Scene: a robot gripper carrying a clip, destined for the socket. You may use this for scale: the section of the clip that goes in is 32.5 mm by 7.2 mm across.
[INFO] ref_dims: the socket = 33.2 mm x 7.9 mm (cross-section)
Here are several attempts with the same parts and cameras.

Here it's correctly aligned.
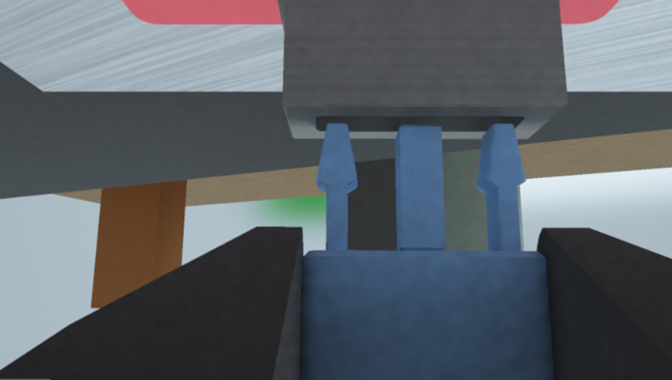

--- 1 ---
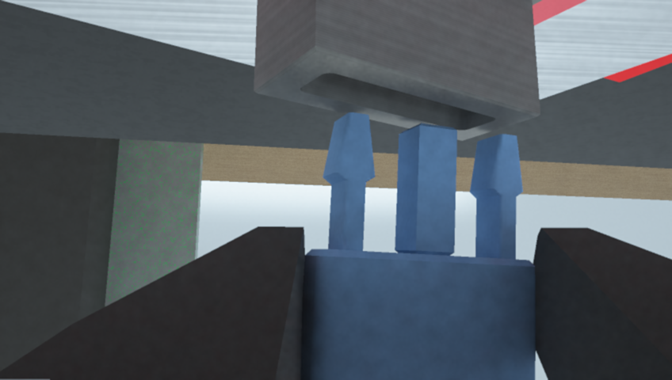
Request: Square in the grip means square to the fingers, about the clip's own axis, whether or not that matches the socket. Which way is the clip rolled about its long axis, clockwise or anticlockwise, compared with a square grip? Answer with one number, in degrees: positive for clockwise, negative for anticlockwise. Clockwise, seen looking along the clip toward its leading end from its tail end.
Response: +20

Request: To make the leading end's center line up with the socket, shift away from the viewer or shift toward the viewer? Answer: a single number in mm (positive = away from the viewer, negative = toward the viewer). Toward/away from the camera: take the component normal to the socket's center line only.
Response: -5

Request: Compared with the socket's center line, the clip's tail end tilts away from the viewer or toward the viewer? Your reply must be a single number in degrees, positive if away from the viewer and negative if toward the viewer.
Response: +4
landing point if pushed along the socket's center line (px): (426, 116)

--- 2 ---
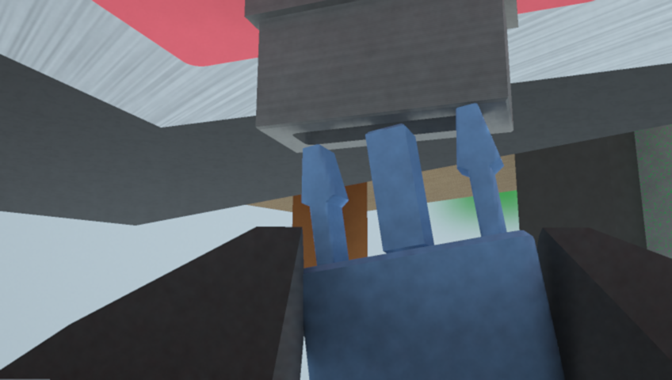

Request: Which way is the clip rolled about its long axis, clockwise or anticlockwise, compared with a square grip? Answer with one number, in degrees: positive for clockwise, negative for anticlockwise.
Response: -22

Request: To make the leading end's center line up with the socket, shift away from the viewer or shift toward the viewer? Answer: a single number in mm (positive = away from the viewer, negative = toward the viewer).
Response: +6

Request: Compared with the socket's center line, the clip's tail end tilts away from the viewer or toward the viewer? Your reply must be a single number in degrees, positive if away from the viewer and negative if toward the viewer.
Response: -1
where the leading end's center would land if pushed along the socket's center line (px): (390, 120)
